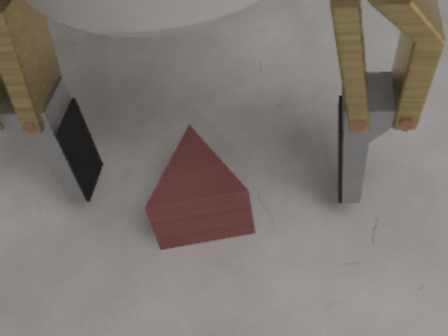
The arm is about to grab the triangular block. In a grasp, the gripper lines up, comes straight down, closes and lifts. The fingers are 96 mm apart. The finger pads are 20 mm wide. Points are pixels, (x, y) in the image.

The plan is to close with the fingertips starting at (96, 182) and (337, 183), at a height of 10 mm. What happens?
It's held firmly, and lifts cleanly.
